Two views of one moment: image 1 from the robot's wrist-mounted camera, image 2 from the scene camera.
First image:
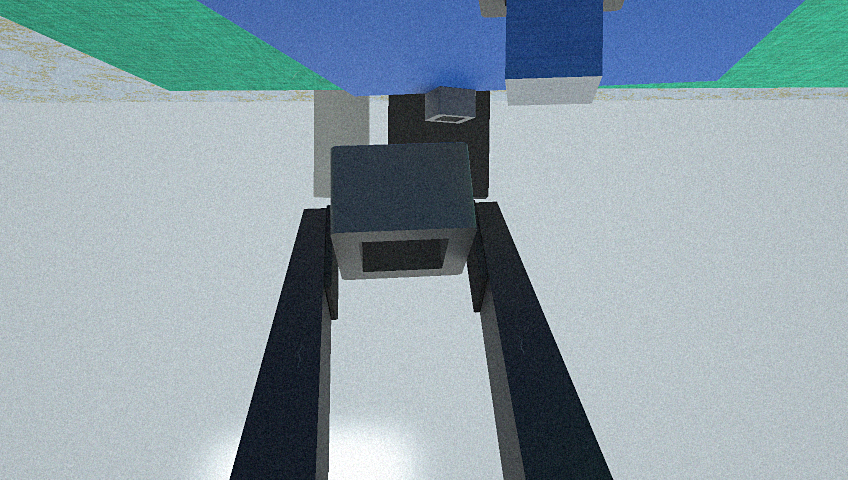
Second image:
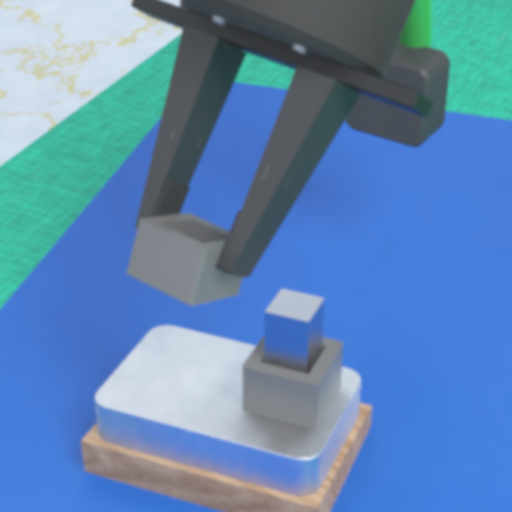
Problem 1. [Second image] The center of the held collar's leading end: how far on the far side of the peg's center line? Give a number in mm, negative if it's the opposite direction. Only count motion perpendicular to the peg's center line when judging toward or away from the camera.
-6.4
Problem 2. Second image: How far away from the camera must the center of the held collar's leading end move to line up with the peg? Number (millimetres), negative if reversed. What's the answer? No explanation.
6.4
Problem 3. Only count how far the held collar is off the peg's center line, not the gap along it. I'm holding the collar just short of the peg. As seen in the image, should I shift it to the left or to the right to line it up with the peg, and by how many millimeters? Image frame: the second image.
To the right, 40.5 mm
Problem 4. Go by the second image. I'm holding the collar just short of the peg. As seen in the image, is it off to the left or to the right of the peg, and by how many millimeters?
To the left, 40.5 mm
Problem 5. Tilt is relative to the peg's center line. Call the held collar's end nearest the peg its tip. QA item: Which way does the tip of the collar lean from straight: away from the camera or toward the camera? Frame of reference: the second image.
The tip leans 14° toward the camera.
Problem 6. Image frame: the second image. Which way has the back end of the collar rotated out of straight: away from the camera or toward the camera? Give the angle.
Away from the camera, 14°
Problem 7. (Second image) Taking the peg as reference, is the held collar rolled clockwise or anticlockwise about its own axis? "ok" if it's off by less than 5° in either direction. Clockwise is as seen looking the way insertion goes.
clockwise
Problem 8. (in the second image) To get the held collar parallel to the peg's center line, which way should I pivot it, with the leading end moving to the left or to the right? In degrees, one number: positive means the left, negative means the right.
-15
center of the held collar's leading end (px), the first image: (398, 176)
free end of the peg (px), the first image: (551, 92)
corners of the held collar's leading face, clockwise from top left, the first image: (329, 145), (468, 141), (454, 201), (341, 206)
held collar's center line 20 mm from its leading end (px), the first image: (403, 254)
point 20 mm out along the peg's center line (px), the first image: (549, 194)
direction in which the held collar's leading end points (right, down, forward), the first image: [-0.07, -0.92, 0.38]
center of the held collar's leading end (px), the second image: (182, 284)
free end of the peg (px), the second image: (294, 304)
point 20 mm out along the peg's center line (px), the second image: (296, 258)
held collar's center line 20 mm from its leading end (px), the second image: (196, 232)
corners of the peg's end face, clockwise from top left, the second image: (281, 288), (324, 298), (308, 321), (264, 311)
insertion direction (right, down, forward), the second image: [-0.01, 0.86, 0.51]
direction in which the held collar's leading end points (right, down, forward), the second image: [-0.26, 0.92, 0.28]
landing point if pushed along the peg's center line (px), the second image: (183, 314)
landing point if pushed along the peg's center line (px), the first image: (400, 123)
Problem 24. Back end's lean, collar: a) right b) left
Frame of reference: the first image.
a
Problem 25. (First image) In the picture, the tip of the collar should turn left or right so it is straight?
right
